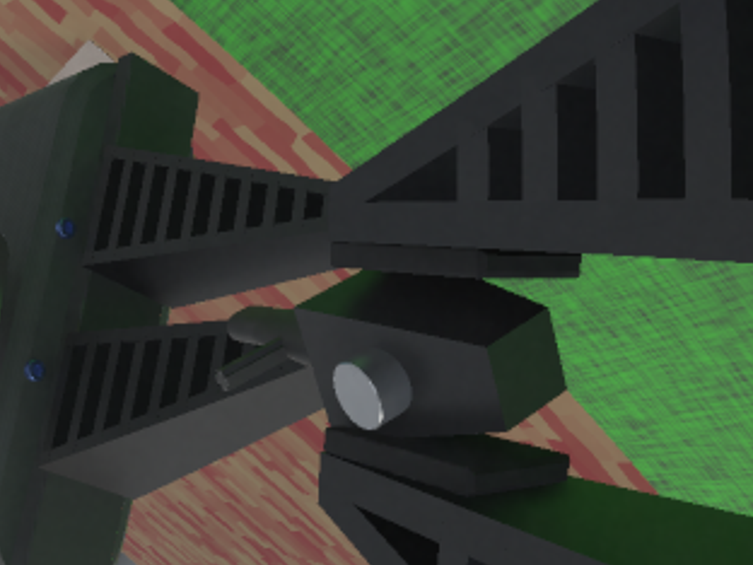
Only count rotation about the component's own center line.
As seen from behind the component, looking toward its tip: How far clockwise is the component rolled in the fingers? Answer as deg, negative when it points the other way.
-23.0

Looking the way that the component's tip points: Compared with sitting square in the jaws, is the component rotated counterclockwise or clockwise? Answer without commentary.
Counterclockwise
